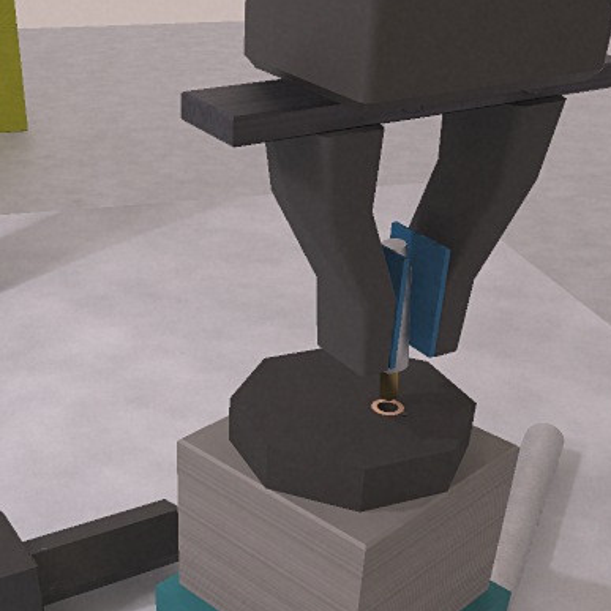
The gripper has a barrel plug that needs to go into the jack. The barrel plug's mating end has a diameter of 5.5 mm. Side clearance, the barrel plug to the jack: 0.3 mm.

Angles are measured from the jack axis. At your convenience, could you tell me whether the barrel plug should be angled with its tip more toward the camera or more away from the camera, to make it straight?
Toward

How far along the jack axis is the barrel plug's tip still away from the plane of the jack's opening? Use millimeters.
3 mm

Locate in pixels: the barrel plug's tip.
(389, 397)

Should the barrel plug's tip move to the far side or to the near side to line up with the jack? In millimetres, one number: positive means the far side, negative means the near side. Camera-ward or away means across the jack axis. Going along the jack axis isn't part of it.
0

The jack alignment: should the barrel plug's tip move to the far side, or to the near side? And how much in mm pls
0 mm

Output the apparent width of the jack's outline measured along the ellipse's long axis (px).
22

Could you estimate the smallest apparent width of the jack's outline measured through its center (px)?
11

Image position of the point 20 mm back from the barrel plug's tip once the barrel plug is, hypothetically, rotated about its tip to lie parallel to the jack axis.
(397, 332)

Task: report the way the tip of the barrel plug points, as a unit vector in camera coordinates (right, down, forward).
[0.08, 0.74, 0.66]

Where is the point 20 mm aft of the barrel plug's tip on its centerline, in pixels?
(390, 334)

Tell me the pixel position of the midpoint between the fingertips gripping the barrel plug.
(387, 346)

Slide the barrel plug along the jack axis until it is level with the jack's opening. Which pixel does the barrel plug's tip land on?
(387, 407)

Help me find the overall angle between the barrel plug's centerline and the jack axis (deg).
7
